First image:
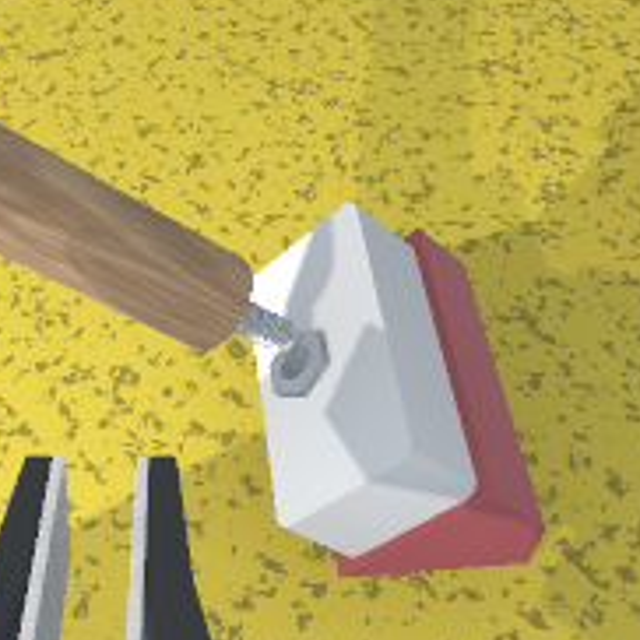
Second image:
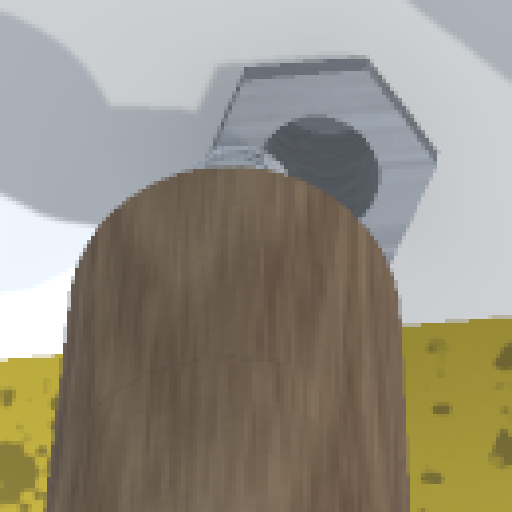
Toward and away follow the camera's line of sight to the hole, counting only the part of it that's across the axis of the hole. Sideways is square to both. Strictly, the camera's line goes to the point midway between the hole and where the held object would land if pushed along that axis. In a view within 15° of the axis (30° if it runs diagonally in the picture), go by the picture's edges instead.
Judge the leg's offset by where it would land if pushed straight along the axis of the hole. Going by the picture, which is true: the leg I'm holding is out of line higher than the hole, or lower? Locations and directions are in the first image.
higher
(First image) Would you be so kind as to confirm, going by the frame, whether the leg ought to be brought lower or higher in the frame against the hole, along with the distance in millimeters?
Lower, 3.5 mm
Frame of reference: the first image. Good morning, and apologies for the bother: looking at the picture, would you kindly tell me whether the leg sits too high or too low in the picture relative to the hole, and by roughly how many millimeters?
Too high, by 3.5 mm
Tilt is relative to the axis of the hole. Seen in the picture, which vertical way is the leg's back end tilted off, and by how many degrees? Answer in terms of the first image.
Down, 3°
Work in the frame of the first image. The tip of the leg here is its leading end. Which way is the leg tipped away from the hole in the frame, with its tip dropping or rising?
rising
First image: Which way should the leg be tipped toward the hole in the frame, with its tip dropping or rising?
dropping
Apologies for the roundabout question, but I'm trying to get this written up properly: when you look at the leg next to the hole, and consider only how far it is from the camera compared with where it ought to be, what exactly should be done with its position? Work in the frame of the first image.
Move it closer to the camera
